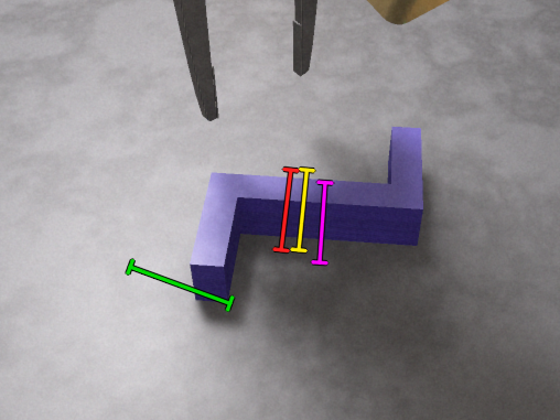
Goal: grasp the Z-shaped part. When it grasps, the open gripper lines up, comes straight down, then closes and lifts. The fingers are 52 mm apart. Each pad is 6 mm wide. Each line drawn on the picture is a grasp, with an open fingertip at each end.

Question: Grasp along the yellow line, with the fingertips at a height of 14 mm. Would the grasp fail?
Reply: No.
